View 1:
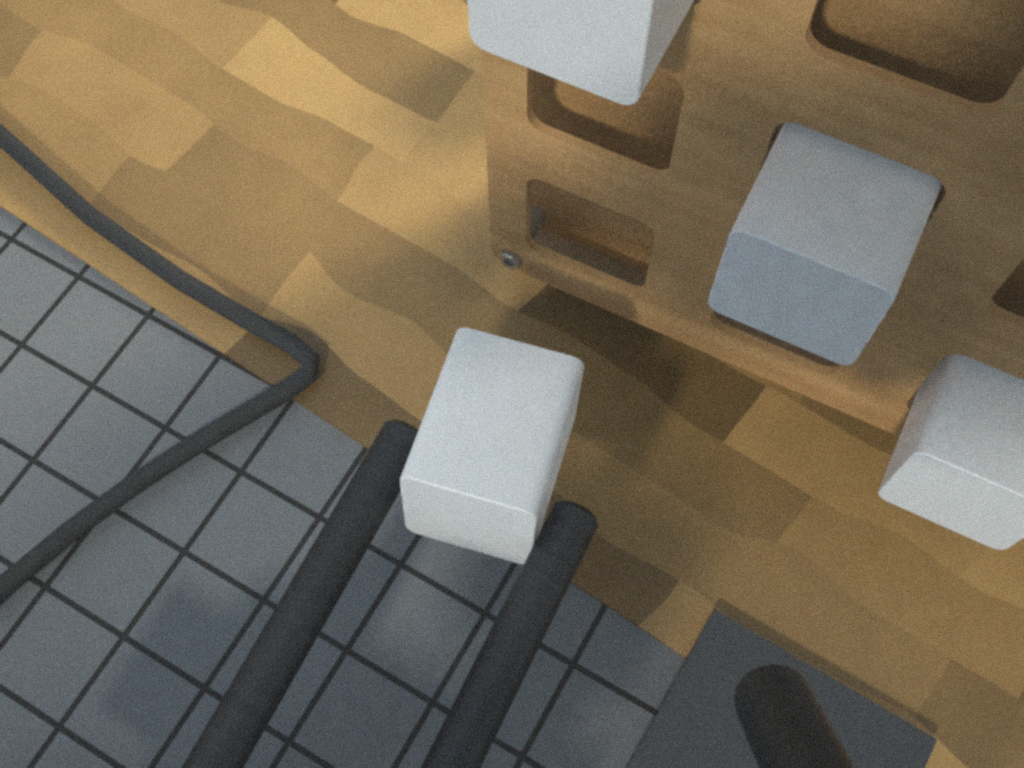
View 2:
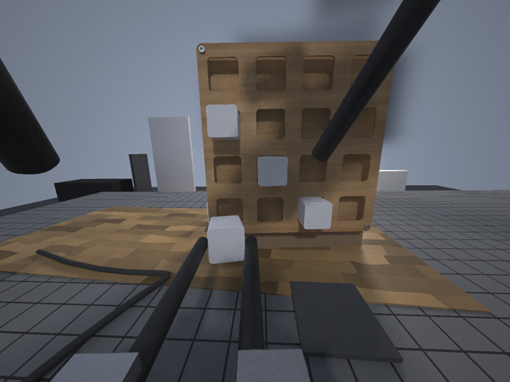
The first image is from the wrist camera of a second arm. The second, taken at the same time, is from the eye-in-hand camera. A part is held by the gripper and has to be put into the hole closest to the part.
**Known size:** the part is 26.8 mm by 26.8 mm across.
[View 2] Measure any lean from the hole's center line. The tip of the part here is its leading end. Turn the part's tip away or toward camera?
toward

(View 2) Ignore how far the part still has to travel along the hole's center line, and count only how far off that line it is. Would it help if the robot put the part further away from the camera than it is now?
No

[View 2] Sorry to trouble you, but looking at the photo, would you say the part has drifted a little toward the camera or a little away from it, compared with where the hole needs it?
away

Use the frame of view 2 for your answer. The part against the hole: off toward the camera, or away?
away

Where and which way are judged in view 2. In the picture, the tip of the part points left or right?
left
